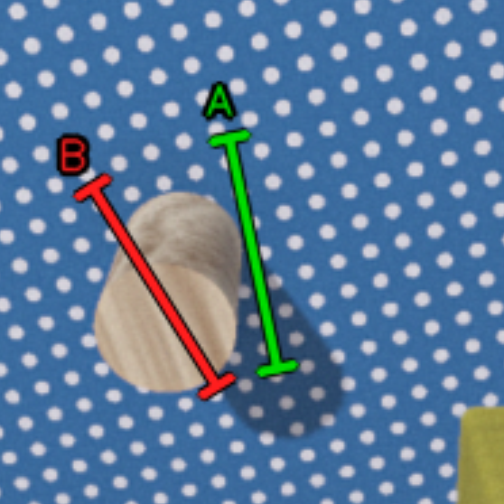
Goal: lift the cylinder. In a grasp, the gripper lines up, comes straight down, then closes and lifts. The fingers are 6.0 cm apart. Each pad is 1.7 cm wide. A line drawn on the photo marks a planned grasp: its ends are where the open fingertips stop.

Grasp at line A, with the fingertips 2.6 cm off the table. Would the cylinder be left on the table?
Yes.
